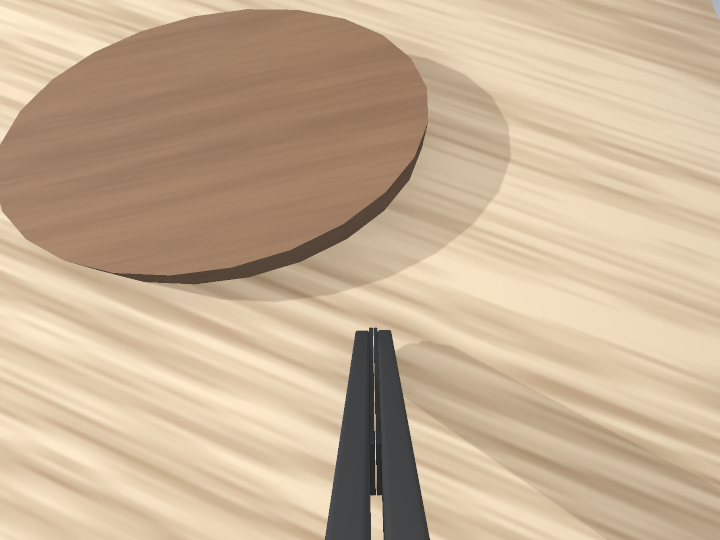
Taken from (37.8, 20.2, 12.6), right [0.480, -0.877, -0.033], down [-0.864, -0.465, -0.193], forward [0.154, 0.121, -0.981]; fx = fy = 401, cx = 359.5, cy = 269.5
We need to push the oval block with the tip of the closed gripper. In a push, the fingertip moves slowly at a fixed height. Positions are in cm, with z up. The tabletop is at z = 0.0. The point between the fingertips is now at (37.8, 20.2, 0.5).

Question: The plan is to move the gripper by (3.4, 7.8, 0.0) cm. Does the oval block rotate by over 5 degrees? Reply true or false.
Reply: false

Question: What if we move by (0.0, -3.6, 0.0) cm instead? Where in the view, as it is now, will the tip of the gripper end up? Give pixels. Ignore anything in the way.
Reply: (483, 409)

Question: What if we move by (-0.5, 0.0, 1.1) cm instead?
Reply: (365, 363)
